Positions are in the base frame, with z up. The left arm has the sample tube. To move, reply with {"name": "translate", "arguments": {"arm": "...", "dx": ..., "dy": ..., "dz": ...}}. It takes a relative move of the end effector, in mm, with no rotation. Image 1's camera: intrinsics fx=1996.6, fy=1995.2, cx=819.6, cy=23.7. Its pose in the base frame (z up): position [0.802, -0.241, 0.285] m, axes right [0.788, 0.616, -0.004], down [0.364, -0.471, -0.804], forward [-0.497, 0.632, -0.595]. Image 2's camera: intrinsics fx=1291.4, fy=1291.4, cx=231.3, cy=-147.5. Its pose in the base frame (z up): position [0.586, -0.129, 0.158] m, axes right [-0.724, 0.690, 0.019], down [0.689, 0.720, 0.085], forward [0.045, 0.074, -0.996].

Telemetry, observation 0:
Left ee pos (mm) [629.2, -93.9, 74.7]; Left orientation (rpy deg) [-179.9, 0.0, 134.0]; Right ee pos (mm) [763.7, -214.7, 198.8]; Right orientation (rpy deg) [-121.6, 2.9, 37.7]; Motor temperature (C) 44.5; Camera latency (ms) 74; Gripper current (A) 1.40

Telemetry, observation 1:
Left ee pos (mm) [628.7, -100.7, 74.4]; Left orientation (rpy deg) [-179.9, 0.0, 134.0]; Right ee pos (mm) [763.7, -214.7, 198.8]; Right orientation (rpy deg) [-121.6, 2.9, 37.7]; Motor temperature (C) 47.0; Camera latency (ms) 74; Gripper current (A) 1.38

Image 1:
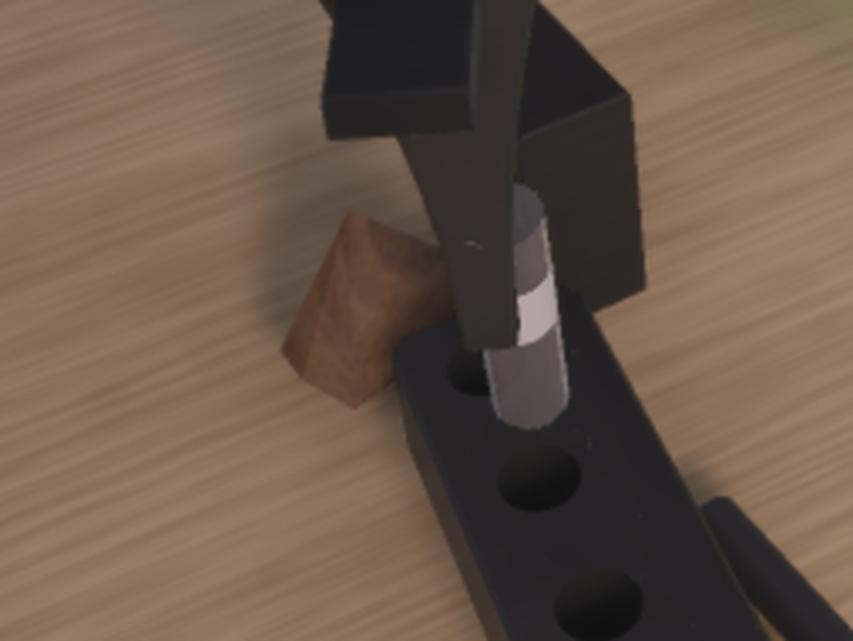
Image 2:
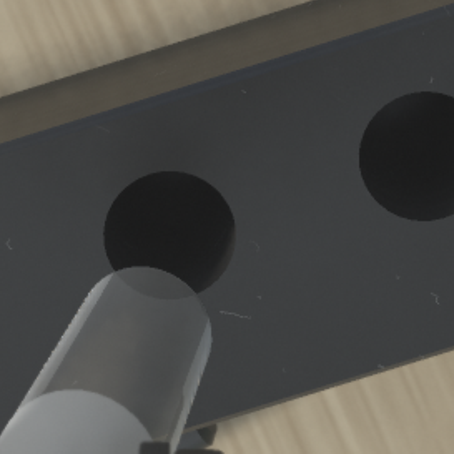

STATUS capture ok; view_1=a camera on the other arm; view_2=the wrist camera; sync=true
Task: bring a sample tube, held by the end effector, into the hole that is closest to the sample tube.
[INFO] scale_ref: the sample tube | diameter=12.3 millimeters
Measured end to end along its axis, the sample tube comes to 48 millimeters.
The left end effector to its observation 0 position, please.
{"name": "translate", "arguments": {"arm": "left", "dx": 0.5, "dy": 6.8, "dz": 0.3}}

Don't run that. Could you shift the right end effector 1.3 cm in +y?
{"name": "translate", "arguments": {"arm": "right", "dx": 0.0, "dy": 13.0, "dz": 0.0}}

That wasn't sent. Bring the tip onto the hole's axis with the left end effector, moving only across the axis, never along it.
{"name": "translate", "arguments": {"arm": "left", "dx": -1.4, "dy": 0.6, "dz": 0.0}}
